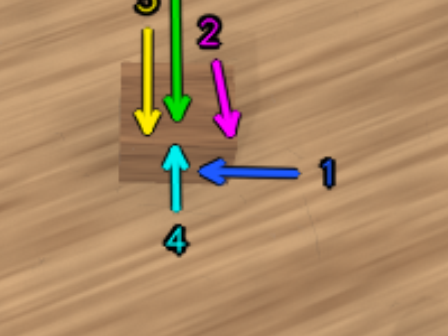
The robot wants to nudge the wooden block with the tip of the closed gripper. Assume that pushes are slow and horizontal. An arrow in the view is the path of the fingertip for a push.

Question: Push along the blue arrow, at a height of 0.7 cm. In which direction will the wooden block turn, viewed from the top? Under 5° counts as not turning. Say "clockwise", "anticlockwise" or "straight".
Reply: clockwise

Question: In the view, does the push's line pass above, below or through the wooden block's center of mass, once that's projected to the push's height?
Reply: Below it

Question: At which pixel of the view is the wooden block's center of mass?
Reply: (175, 124)

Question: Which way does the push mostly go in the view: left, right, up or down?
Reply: left

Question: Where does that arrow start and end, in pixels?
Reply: From (295, 173) to (203, 171)
